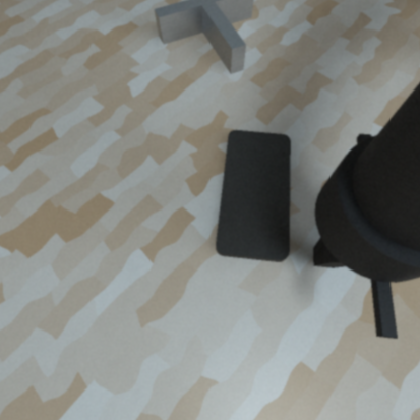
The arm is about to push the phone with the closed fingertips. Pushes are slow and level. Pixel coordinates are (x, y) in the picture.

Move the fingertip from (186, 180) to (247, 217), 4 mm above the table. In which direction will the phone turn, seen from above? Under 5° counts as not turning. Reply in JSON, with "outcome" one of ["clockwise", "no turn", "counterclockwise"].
{"outcome": "counterclockwise"}
